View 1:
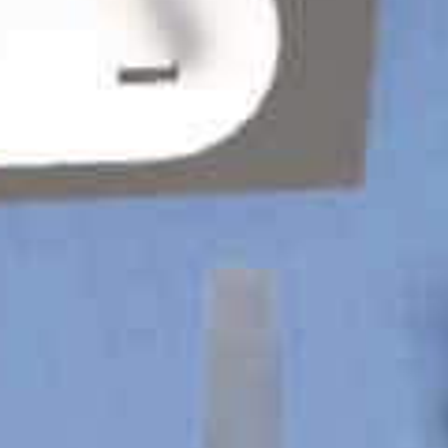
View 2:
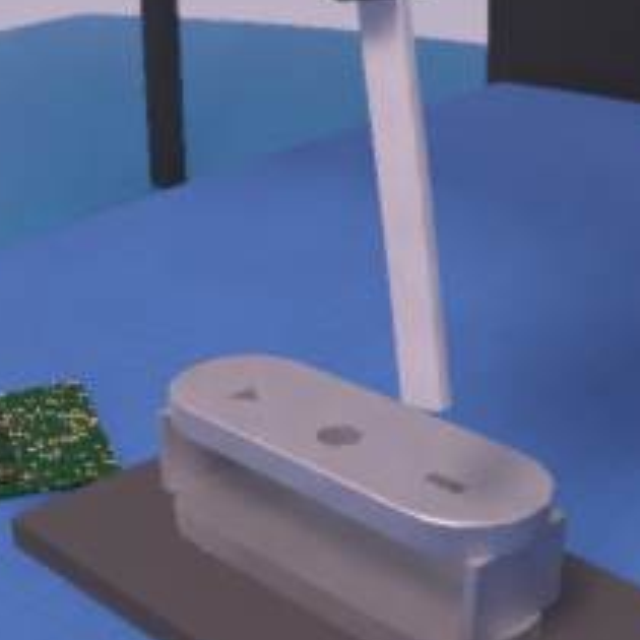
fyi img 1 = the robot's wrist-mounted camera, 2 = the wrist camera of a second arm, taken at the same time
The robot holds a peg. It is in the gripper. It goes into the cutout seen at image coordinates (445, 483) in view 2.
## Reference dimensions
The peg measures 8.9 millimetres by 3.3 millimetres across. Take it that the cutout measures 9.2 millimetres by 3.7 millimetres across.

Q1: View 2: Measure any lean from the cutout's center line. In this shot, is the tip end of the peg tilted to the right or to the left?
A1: It's tilted to the right.
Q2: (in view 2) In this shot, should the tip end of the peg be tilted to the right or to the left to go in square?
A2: It should be tilted to the left.
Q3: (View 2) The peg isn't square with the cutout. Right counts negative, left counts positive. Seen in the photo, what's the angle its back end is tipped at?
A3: 7°
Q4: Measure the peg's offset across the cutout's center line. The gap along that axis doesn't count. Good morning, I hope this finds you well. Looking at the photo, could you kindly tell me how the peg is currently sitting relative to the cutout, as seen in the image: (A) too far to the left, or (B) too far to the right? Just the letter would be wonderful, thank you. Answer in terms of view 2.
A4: A
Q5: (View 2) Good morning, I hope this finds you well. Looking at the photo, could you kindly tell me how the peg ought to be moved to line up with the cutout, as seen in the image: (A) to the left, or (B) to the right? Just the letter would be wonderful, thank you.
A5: B
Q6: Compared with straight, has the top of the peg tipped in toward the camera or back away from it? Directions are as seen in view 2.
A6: It has tipped 7 degrees back away from the camera.
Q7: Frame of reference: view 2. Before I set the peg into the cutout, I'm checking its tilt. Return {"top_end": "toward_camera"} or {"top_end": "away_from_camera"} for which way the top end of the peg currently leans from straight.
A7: {"top_end": "away_from_camera"}
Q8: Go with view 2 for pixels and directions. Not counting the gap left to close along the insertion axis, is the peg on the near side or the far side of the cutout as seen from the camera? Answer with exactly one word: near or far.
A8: near
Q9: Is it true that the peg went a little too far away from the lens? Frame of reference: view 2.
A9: No
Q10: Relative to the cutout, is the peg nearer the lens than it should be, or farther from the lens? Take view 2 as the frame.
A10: Nearer
